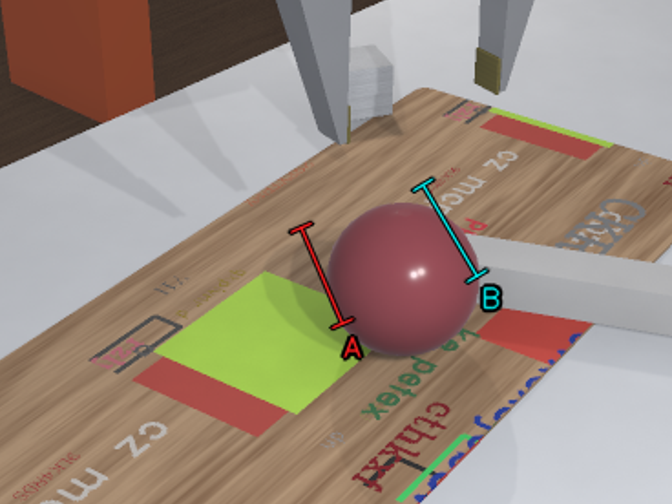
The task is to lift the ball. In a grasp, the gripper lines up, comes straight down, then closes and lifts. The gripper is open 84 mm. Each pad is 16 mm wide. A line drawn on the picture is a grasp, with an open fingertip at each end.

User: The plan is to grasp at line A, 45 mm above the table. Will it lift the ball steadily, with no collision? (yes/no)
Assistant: no
